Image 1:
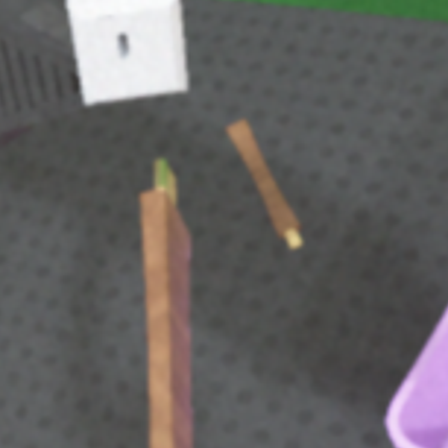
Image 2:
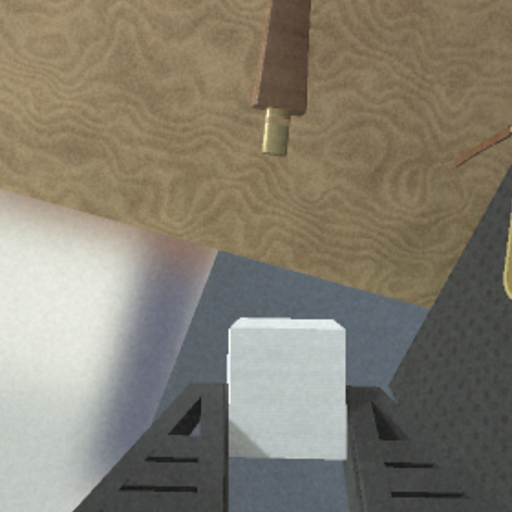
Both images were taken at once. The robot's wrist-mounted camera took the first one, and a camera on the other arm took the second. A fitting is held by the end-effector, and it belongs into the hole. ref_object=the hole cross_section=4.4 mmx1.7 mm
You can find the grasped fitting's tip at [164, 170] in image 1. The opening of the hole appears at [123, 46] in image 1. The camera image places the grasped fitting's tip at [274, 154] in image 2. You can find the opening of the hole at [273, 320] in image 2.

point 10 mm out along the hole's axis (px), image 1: [128, 90]
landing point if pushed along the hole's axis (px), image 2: [273, 321]

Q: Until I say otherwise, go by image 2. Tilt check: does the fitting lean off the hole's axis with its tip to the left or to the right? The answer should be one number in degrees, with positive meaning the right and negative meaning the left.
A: -5.1

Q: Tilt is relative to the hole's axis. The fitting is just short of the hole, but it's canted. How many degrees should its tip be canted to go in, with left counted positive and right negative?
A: -5.1°

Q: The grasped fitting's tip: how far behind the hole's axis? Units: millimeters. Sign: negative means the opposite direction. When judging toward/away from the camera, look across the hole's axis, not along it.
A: 3

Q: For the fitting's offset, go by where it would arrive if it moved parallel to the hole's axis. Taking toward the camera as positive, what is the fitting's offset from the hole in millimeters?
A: -3 mm
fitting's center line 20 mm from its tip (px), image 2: [286, 32]

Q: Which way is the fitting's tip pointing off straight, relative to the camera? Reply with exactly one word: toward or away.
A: away

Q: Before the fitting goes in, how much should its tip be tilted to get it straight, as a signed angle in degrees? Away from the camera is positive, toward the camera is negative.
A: -4.1°
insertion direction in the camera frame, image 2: [-0.02, 0.99, -0.16]
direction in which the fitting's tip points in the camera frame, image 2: [-0.10, 0.99, -0.08]

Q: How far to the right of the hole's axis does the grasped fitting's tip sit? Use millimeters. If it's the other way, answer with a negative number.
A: 0
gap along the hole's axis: 26 mm
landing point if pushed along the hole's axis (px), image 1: [146, 44]
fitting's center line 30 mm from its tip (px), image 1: [170, 388]

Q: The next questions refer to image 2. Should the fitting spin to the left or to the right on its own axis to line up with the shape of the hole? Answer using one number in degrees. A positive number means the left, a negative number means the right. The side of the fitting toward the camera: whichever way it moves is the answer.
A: 15.0
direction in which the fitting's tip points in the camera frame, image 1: [0.04, -0.77, 0.63]

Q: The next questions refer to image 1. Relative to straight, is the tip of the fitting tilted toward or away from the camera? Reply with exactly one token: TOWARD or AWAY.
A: TOWARD

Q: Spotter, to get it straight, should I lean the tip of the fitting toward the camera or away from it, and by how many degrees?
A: Away from the camera, 4.7°
